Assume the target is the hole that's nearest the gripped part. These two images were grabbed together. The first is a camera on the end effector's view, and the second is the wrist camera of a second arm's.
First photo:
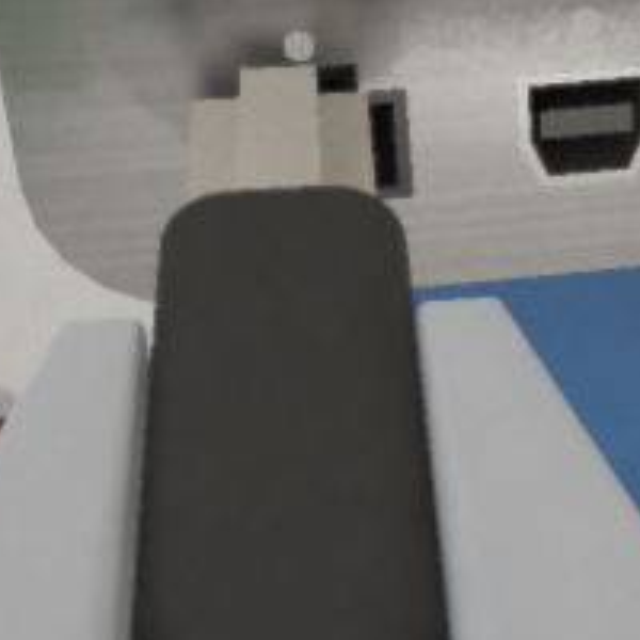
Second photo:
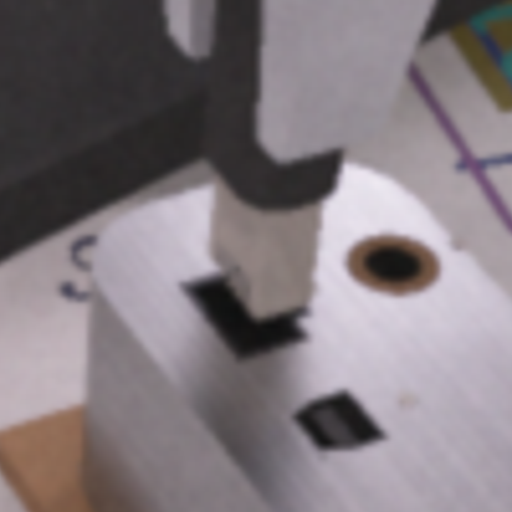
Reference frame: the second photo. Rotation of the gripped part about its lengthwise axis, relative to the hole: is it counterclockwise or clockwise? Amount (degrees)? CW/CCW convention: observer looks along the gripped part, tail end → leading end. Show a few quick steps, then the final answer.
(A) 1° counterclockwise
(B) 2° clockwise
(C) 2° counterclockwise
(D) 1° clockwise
Across its leading end, its midline runs from (222, 290) to (294, 270)
Matched to the hole, that would run from (223, 291) to (294, 269)
So it's rolled about 2° clockwise
Answer: B

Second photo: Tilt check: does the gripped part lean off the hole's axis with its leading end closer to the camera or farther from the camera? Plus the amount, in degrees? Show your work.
Leading end at (258, 280)
10 mm back along its center line: (266, 207)
If it were straight, that would be at (266, 207)
The difference has a component of 0.2 px farther from the camera
At about 5.91 px/mm, that's 0.2 / 5.91 = 0.0 mm
Its tail end leans asin(0.0 / 10) = 0° that way
Answer: 0°

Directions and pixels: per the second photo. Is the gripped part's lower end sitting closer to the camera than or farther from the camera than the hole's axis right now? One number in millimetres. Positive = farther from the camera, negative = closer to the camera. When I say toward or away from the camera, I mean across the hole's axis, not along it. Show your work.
The second photo: leading end at (258, 280), hole at (243, 311)
The first photo: leading end at (282, 136), hole at (310, 151)
Let g be the gap along the axis, d the offset away from the second photo's camera, and s the offset to the right in the second photo
s ≈ 1.3 mm
In the second photo it looks 3.5 mm out along the axis: 0.76 g + 0.65 d = 3.5
In the first photo it looks -1.1 mm out along the axis: 0.53 g - 0.44 d - 0.73 s = -1.1
Solving: g = 2.1 mm, d = 2.9 mm
Answer: 2.9
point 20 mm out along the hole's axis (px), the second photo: (258, 163)
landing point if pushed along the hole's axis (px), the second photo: (257, 295)
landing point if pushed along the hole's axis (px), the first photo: (282, 120)

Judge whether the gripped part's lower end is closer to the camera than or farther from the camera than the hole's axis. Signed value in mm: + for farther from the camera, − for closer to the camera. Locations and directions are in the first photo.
-2.6

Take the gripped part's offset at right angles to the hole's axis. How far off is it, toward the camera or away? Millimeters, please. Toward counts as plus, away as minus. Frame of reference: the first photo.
+2.6 mm
